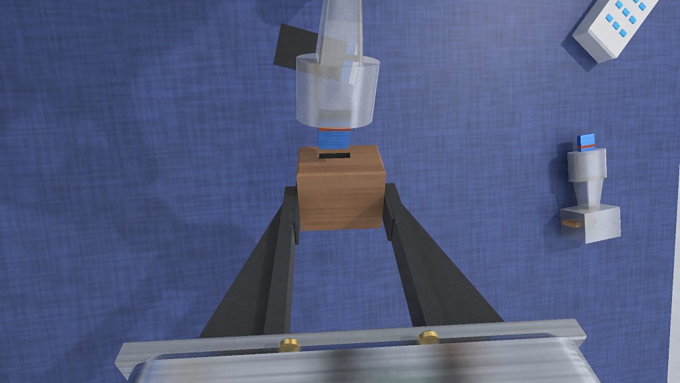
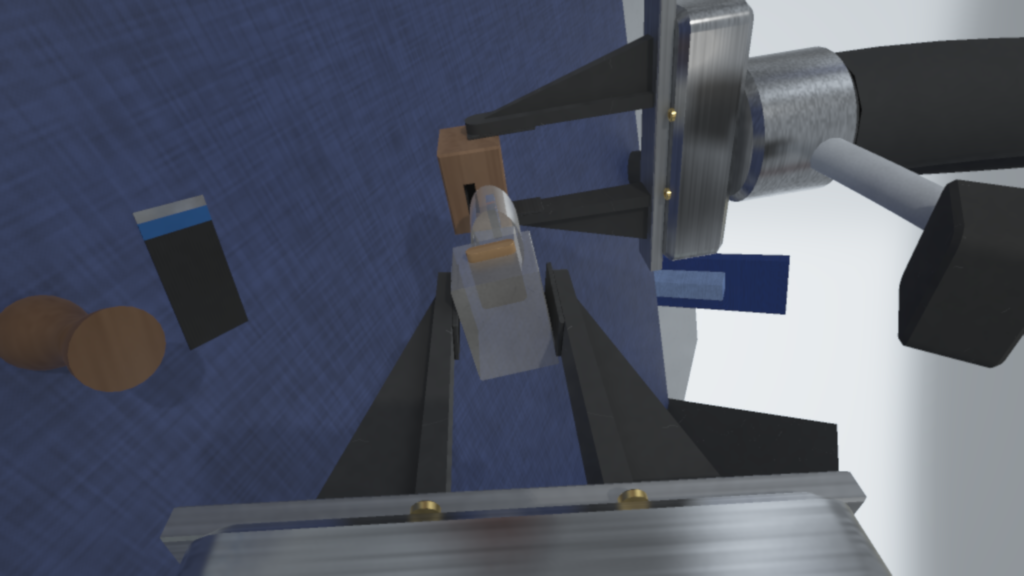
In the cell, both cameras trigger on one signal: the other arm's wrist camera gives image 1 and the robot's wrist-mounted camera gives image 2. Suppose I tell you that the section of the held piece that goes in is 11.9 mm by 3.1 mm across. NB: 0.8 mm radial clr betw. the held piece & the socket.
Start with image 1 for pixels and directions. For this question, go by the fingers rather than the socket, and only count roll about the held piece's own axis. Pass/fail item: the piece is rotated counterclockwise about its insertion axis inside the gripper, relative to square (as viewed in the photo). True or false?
True
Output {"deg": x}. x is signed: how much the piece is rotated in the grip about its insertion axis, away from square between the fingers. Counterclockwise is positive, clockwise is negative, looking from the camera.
{"deg": 13}
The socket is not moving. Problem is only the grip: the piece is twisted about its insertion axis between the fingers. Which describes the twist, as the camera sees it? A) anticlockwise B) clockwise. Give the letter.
A
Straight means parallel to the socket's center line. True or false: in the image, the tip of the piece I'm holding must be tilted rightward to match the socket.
True
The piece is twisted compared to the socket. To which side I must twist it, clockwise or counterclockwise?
Clockwise
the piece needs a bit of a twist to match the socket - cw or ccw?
cw
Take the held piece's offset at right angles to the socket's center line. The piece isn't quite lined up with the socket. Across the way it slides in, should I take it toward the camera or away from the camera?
away
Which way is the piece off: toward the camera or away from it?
Toward the camera, 8 mm.
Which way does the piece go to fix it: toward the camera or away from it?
Away from the camera, 8 mm.
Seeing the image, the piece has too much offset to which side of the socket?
The left
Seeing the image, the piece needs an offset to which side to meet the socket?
The right
